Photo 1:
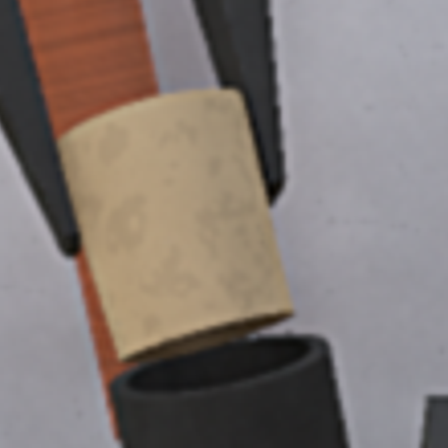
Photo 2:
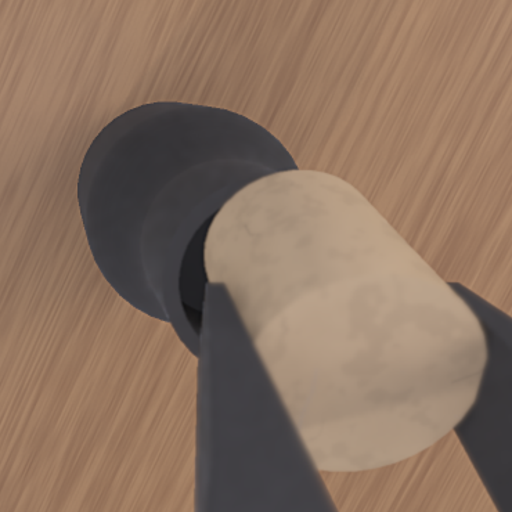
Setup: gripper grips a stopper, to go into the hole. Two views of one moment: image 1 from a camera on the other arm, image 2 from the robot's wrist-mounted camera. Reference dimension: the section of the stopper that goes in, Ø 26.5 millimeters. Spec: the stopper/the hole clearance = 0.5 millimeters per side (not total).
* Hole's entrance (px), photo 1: (218, 364)
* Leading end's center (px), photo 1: (207, 338)
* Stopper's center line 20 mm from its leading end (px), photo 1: (169, 202)
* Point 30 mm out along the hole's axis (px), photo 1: (176, 160)
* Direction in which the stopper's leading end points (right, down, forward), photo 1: [0.26, 0.95, -0.16]
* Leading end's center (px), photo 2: (290, 248)
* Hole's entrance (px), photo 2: (267, 281)
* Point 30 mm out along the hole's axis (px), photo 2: (328, 334)
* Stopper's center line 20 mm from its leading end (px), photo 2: (331, 323)
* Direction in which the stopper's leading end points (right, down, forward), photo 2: [0.00, -0.45, 0.89]
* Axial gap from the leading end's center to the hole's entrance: 5.3 mm
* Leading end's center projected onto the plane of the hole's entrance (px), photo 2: (280, 241)
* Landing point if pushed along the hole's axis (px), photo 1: (214, 374)
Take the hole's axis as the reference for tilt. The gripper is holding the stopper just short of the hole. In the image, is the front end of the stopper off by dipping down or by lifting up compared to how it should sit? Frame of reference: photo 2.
up
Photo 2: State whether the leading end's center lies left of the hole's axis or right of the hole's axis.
Right
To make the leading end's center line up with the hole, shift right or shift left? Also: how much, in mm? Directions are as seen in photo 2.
1.7 mm left
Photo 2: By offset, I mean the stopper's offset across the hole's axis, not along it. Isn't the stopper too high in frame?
Yes
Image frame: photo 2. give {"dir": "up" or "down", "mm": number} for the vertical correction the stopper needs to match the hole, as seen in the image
{"dir": "down", "mm": 6.1}
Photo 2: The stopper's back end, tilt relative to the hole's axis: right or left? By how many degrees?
1.3° right
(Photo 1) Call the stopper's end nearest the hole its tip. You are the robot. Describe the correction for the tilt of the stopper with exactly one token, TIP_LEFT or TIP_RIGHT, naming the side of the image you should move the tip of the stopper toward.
TIP_LEFT
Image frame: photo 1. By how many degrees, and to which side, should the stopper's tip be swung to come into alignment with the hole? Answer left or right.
4.2 degrees, left
